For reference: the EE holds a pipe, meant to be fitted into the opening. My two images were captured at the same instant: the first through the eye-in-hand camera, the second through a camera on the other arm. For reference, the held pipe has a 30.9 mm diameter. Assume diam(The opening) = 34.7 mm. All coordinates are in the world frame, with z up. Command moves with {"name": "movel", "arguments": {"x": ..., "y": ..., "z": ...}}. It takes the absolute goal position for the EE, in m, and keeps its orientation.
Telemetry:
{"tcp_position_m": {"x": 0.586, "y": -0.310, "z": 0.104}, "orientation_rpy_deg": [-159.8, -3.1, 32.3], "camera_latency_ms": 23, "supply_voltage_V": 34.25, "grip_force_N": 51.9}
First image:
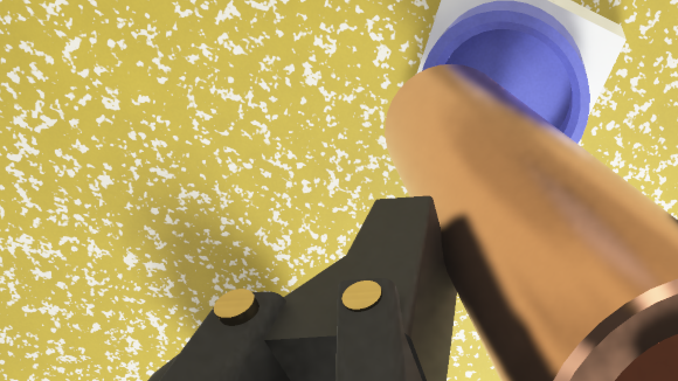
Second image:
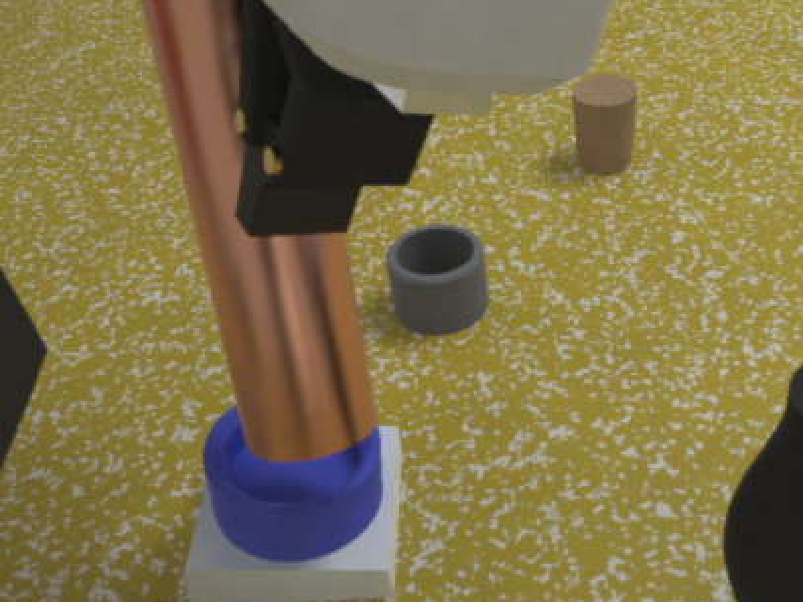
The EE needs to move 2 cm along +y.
{"name": "movel", "arguments": {"x": 0.586, "y": -0.290, "z": 0.104}}
